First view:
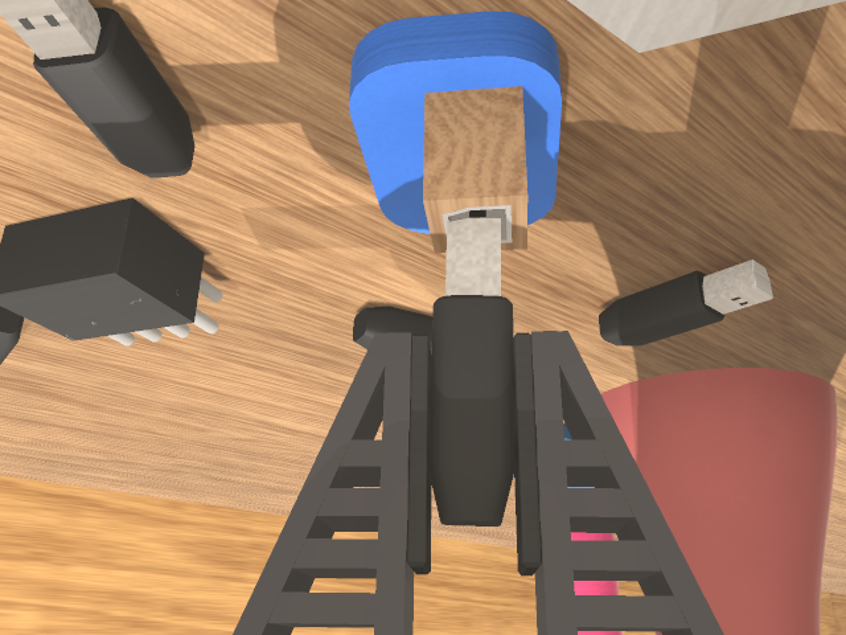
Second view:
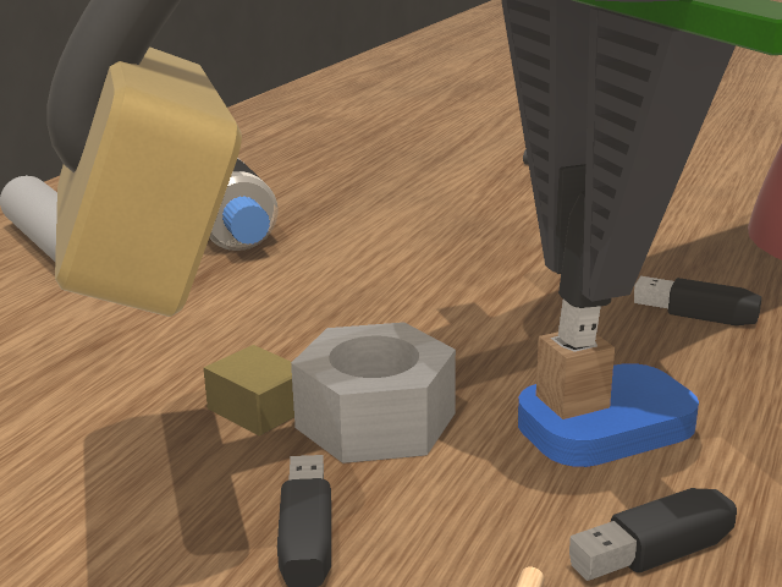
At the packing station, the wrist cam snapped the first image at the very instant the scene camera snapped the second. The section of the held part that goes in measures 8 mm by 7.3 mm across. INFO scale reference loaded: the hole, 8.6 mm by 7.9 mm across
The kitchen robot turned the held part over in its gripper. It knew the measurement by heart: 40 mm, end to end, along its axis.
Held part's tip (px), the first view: (473, 229)
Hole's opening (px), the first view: (477, 226)
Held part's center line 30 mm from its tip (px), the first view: (471, 442)
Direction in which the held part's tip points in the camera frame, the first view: [0.03, -0.94, 0.33]
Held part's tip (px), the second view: (577, 341)
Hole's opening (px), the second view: (576, 341)
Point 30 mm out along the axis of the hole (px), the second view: (583, 234)
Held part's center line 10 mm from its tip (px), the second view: (583, 306)
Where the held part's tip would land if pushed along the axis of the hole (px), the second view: (577, 342)
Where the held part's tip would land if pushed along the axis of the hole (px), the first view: (473, 226)
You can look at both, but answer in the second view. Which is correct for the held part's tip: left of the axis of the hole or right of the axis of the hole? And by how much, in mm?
Right, 0.4 mm
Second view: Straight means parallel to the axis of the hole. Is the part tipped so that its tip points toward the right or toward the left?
Its tip points toward the left.
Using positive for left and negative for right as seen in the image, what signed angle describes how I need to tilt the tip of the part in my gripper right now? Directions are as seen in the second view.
-4°
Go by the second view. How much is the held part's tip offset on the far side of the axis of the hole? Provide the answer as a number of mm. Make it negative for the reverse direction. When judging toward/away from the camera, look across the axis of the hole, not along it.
-0.5
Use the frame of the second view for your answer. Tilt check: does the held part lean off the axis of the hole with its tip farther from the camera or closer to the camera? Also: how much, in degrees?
Closer, 1°
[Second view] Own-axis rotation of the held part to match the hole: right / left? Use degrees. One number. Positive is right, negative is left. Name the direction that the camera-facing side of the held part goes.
3
